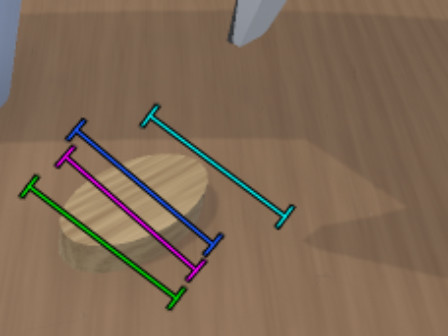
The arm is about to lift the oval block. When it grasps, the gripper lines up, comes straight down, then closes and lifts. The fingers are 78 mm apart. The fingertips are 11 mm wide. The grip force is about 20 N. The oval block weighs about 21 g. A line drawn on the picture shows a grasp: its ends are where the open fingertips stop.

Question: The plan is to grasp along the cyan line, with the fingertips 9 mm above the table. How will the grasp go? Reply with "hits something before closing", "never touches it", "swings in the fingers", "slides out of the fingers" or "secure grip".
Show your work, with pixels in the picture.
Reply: Open fingertips: (149, 115) and (285, 216)
Way in: clear.
Between the pads: nothing. They close 5 mm to the side of it.
Answer: never touches it
